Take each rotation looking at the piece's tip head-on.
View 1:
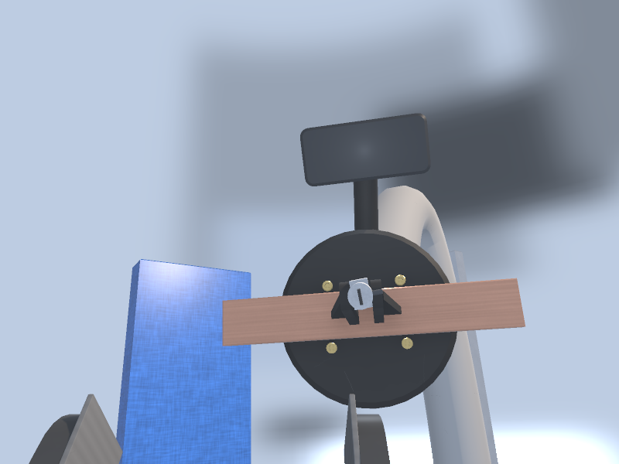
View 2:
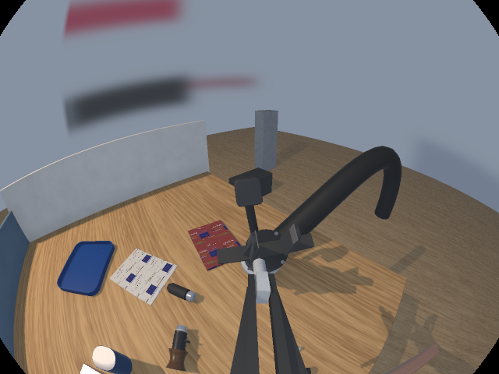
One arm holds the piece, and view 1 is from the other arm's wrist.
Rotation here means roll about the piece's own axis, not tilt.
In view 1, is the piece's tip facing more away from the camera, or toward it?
toward
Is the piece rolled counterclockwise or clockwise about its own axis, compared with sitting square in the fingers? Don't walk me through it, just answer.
counterclockwise
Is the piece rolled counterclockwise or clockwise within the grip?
counterclockwise
